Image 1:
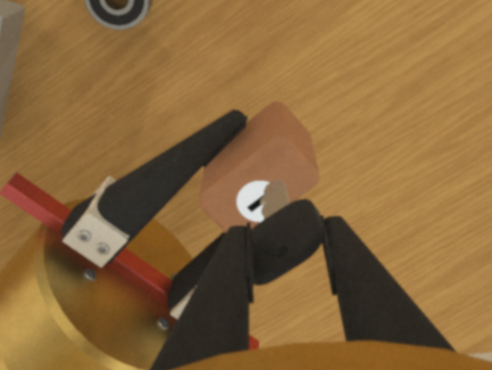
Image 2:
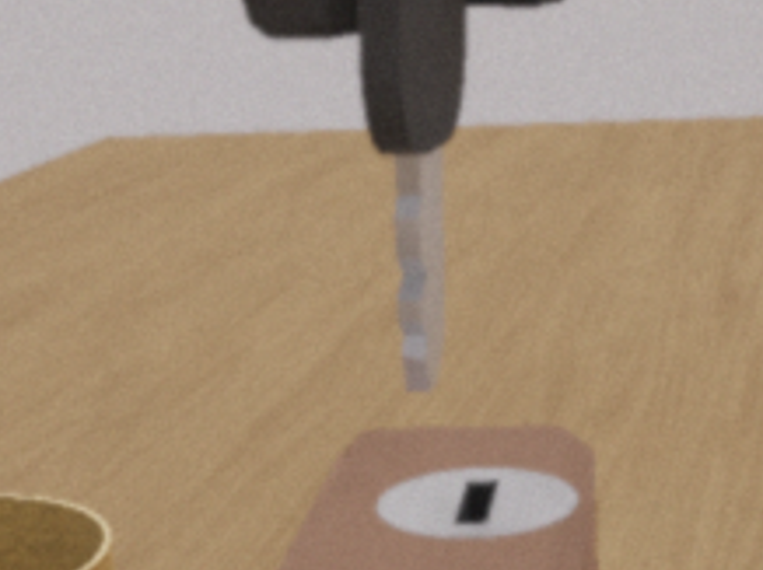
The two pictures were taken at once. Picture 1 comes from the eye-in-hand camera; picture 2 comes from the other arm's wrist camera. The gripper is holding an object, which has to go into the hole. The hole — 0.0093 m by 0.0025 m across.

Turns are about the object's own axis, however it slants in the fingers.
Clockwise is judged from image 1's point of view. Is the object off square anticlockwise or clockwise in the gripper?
Anticlockwise
